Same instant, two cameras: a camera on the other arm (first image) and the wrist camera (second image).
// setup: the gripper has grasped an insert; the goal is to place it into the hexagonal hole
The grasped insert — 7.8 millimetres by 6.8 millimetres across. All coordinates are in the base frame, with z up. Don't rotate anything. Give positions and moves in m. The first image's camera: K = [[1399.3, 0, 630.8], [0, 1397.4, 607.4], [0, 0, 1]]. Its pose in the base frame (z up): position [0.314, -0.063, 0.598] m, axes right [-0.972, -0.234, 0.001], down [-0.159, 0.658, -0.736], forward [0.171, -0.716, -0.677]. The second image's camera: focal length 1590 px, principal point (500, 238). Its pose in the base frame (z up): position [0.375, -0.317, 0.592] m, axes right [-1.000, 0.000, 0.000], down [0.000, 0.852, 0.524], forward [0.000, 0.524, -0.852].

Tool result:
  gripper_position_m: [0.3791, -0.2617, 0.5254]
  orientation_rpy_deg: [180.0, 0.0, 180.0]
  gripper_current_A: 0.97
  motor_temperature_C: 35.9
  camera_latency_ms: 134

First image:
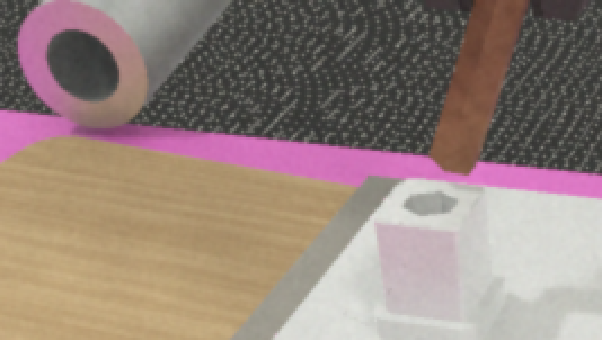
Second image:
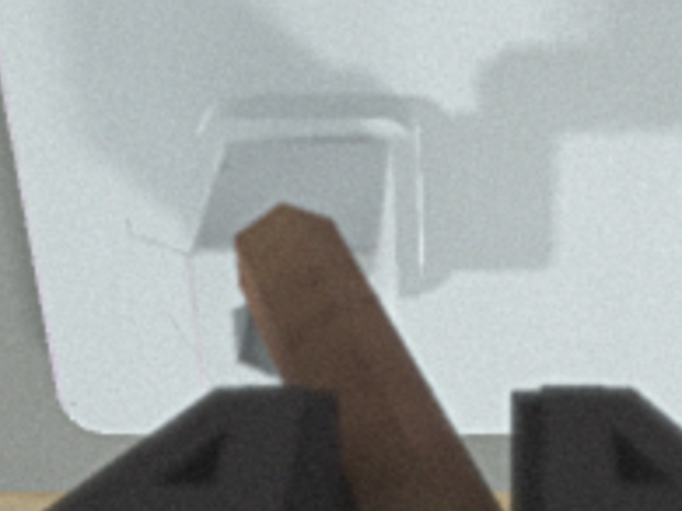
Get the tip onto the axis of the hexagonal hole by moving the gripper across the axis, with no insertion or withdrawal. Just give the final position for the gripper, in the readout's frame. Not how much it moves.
[0.3798, -0.2528, 0.5254]
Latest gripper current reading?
0.97 A
